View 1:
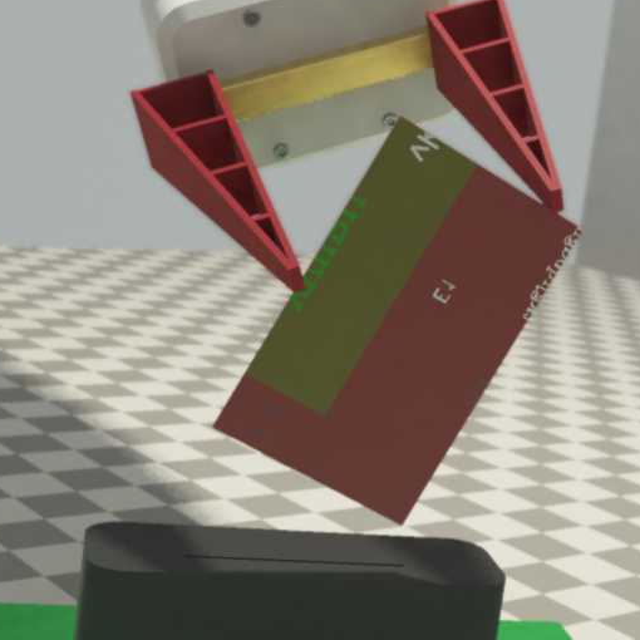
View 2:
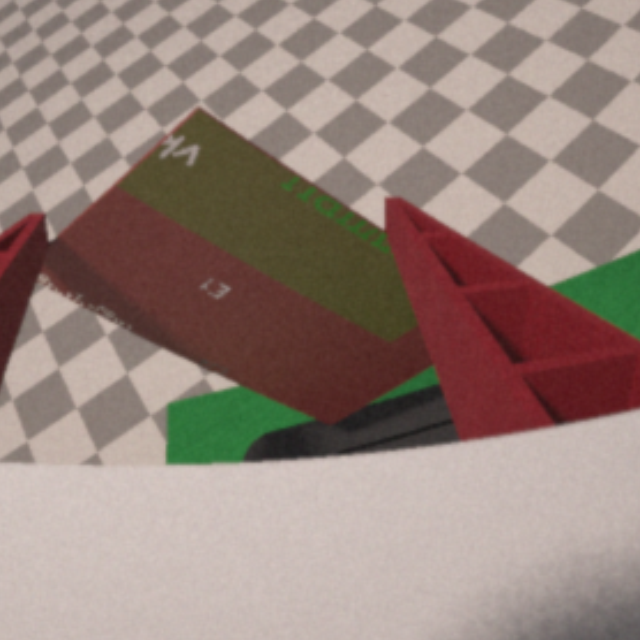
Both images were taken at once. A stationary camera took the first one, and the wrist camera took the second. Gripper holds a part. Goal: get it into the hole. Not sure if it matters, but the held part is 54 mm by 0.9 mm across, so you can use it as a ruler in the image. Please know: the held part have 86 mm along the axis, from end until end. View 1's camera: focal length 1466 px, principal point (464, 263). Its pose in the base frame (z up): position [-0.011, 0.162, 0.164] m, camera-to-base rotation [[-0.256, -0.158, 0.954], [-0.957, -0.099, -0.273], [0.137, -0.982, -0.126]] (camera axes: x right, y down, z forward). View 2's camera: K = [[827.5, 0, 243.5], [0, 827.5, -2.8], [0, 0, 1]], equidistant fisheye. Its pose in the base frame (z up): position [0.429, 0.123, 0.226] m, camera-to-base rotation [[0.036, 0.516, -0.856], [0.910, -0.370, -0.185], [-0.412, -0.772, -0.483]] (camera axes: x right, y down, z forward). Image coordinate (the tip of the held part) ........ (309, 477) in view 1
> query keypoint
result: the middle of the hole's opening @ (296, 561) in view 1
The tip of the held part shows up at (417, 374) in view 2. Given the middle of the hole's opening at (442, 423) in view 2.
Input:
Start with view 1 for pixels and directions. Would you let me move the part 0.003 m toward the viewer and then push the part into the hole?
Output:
No. That move goes the wrong way. Swing the part's upper end 23.7° to the left and 2.9° toward the viewer, pivoting on its tip. Move the part 0.003 m away from the viewer. Then push it straight in.

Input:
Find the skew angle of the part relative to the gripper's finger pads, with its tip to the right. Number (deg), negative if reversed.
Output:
-46.3
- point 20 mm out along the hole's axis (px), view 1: (306, 482)
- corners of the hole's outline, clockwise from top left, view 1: (188, 555), (399, 564), (400, 566), (188, 557)
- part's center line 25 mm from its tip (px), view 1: (362, 389)
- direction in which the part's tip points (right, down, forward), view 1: [-0.52, 0.85, 0.03]
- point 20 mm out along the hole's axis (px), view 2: (421, 388)
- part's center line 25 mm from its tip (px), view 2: (341, 335)
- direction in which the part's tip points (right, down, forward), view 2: [0.75, 0.57, 0.34]
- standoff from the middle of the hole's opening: 0.022 m
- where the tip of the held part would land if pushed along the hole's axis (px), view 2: (440, 414)
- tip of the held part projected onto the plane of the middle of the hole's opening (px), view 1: (297, 565)

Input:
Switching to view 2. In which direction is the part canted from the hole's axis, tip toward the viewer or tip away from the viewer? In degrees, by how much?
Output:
8.5° toward

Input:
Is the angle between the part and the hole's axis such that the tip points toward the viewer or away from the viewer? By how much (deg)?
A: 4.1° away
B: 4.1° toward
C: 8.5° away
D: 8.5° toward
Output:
D
